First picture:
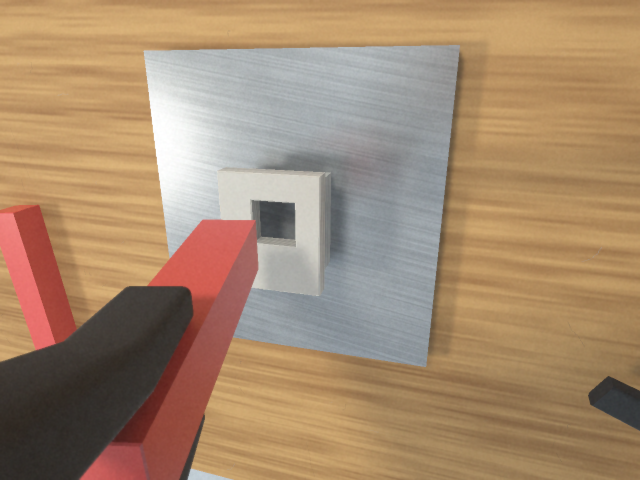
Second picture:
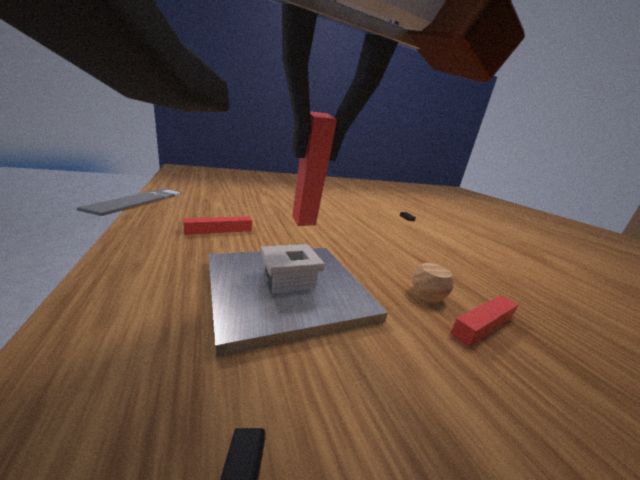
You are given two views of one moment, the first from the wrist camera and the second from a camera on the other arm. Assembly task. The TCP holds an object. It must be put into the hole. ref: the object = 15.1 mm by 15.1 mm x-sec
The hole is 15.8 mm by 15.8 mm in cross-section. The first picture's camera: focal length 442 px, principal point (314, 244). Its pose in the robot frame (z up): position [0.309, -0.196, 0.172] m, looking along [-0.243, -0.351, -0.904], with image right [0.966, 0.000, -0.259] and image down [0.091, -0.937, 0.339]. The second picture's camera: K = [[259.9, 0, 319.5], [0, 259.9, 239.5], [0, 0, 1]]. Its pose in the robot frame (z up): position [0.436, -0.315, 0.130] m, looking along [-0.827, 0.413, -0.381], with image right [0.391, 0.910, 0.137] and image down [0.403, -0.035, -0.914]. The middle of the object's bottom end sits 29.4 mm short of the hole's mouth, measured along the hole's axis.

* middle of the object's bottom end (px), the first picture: (231, 244)
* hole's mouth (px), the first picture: (273, 223)
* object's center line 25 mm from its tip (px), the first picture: (207, 285)
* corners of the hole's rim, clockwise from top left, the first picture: (251, 200), (294, 203), (295, 247), (253, 243)
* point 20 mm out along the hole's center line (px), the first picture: (251, 243)
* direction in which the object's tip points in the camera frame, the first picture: [0.05, -0.39, 0.92]
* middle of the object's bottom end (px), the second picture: (303, 220)
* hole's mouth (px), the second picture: (297, 255)
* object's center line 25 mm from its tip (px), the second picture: (308, 192)
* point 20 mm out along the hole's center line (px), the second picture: (300, 232)
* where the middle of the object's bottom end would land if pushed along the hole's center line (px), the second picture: (299, 253)
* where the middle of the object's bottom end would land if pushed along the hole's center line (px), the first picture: (267, 215)

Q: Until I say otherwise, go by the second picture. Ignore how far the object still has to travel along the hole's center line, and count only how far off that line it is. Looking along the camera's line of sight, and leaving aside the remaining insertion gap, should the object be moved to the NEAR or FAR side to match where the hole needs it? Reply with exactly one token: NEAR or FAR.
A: NEAR

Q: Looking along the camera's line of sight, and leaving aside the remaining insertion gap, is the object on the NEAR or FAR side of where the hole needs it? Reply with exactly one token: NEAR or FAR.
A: FAR

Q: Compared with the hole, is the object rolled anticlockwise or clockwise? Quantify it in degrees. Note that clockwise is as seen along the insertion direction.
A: 0.0 degrees

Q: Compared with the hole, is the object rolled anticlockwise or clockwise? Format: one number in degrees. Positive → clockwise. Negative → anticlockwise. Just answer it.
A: 0.0

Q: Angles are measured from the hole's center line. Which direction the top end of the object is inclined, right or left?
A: It is inclined to the right.

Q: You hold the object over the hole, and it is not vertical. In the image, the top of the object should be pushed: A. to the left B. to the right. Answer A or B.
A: A

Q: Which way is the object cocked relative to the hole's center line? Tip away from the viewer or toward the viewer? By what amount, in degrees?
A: 12.3 degrees away

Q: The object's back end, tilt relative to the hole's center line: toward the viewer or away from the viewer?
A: toward

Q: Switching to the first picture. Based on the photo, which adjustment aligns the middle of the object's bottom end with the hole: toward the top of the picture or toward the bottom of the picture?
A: down
